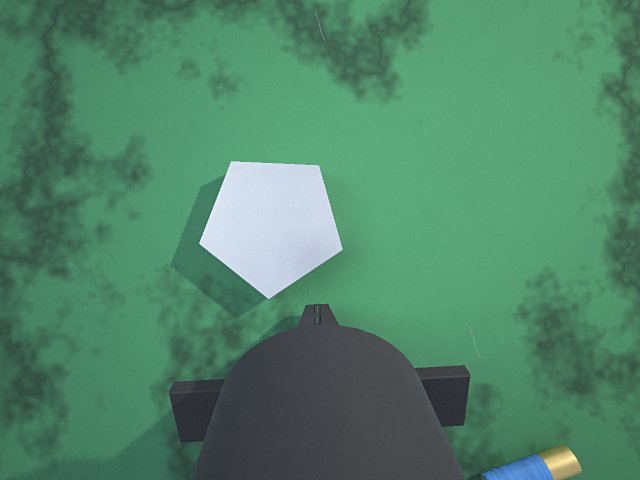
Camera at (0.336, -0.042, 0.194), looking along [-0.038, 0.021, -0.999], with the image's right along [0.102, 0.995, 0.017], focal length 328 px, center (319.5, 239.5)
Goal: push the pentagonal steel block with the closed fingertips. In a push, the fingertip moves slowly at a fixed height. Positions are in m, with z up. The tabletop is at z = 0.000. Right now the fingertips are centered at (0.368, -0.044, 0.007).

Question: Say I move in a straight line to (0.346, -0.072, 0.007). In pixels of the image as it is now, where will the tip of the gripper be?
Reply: (264, 277)

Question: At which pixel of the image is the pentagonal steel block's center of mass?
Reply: (273, 224)

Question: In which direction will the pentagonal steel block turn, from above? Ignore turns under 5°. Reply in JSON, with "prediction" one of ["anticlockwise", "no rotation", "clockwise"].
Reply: {"prediction": "clockwise"}

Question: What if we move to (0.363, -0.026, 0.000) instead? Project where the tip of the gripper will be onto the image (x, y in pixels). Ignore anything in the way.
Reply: (347, 297)

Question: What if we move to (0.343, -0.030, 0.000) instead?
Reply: (336, 263)

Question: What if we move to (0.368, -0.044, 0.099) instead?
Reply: (320, 367)

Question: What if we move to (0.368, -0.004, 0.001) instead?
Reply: (384, 301)
